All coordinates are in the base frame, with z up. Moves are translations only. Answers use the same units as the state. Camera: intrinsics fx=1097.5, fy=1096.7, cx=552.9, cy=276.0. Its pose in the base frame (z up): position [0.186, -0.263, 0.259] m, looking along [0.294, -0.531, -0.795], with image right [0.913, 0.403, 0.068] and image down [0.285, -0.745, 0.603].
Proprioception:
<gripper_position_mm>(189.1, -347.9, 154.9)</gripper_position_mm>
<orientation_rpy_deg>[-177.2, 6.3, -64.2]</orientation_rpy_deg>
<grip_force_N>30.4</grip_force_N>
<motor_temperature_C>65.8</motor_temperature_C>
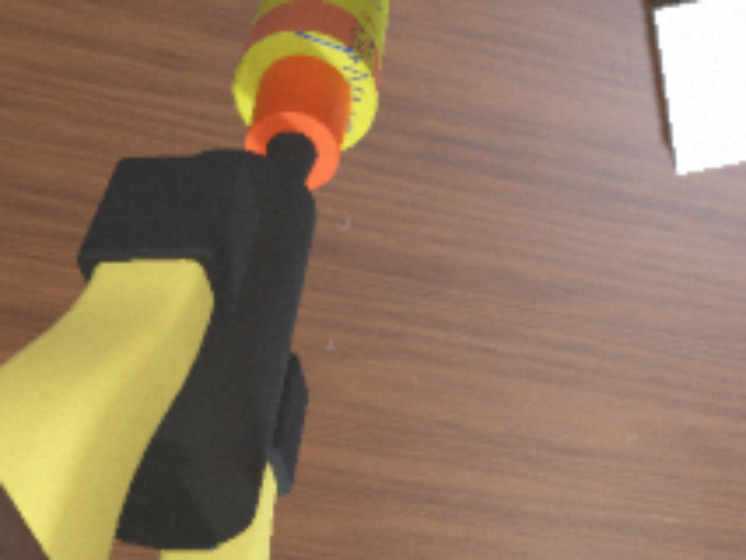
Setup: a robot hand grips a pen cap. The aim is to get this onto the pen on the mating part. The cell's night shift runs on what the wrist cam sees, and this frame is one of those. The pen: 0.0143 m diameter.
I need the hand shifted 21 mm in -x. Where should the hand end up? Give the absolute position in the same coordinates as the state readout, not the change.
(168.1, -347.9, 154.9)
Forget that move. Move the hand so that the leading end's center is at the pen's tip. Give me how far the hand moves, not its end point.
(4.5, -1.0, -6.6)
